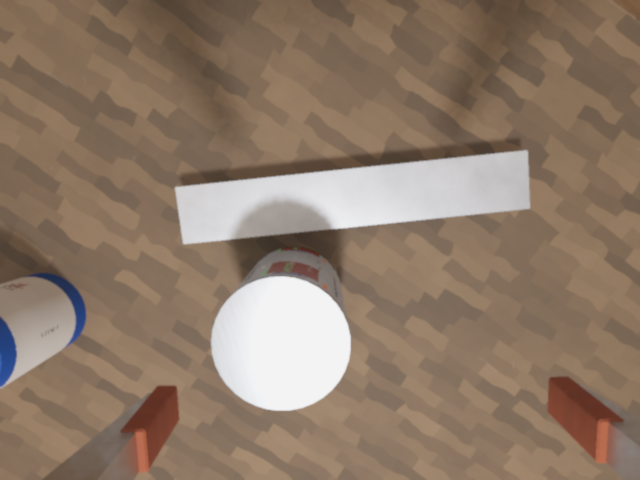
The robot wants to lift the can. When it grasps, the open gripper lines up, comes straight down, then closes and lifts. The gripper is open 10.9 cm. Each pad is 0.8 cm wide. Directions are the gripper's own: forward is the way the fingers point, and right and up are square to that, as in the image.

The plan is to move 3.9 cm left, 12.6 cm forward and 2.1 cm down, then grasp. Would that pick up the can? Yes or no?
Yes

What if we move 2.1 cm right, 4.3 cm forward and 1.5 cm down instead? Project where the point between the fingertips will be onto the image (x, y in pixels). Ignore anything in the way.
[406, 380]

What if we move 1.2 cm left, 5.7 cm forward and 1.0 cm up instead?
[320, 310]

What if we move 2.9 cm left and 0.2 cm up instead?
[263, 393]

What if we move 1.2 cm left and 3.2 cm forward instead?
[321, 356]
